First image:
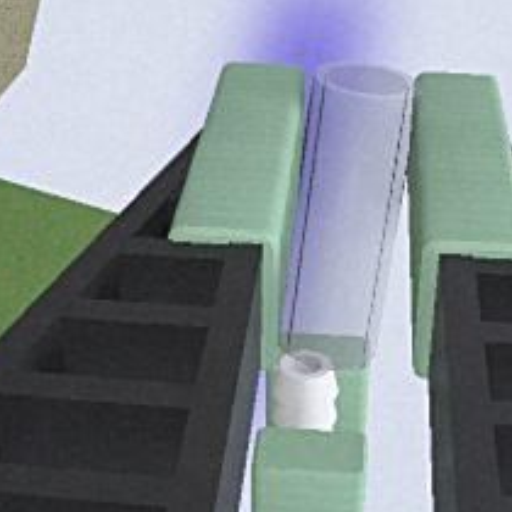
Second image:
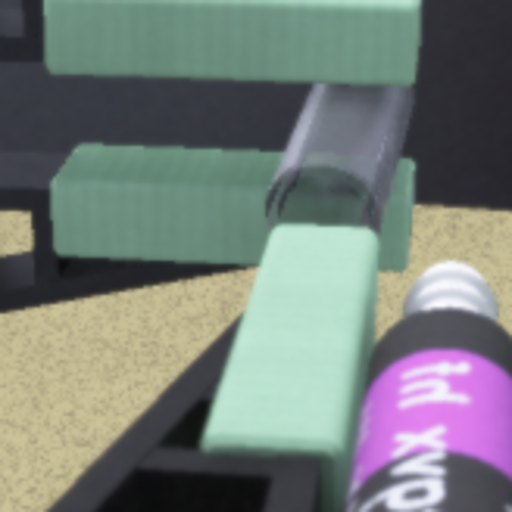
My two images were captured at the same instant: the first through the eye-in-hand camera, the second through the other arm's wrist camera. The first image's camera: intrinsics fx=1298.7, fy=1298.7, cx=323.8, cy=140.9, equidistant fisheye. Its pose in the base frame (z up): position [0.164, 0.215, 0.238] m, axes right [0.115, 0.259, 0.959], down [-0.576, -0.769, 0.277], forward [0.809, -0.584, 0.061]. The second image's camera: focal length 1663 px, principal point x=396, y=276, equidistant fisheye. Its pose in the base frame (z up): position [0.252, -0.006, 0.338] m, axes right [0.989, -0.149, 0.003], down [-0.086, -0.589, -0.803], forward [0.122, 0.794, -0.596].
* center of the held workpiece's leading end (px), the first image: x=326, y=345
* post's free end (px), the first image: x=305, y=364
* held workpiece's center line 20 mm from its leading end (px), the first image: x=352, y=176
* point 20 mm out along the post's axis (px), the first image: x=311, y=217
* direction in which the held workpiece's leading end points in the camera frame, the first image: [-0.13, 0.92, 0.37]
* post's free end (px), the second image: x=451, y=296
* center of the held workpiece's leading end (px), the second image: x=322, y=216
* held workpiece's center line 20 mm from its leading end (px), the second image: x=351, y=132
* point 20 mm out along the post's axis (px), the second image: x=455, y=214
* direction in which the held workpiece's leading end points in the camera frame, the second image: [-0.10, 0.46, -0.88]
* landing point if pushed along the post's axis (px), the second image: x=311, y=261
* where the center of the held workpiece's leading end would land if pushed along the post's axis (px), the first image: x=322, y=425

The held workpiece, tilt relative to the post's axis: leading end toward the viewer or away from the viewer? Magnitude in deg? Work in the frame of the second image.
6° away

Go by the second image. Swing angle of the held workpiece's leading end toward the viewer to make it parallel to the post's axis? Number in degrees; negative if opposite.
6

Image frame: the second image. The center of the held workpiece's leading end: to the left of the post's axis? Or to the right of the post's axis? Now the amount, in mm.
12.2 mm left

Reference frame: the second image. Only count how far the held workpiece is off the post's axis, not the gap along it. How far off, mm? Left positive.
12.2 mm

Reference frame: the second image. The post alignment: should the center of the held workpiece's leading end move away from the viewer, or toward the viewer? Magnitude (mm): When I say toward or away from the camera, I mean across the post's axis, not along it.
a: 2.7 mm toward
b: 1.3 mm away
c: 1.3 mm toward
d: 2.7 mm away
b

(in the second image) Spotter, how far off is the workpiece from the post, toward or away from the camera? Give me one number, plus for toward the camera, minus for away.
+1.3 mm

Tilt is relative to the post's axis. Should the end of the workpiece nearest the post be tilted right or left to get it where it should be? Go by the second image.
right
